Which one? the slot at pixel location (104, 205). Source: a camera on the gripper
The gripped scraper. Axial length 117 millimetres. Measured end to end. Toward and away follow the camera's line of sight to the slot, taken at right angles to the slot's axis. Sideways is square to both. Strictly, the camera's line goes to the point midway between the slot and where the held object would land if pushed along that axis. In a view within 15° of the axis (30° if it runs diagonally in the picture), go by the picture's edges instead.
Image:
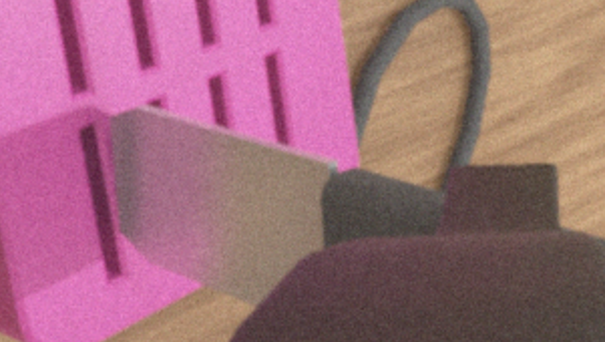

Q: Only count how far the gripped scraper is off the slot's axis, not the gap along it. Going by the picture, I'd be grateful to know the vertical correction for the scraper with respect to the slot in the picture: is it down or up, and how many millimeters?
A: Down, 5.1 mm
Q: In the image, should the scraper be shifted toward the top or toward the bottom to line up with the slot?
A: Toward the bottom
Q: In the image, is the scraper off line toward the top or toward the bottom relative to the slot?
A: Toward the top
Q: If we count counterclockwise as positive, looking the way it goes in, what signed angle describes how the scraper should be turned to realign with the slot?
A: 5.3°
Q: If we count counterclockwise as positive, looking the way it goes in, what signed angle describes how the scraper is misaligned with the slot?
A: -5.3°
